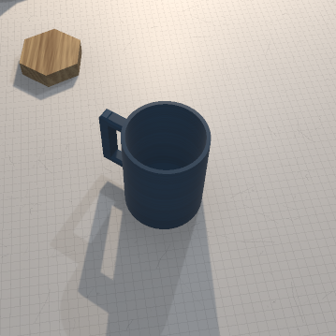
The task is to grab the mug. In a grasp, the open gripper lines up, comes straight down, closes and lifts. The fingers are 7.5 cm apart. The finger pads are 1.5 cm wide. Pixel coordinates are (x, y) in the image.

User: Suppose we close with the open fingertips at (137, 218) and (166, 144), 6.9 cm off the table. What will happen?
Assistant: It's held firmly, and lifts cleanly.
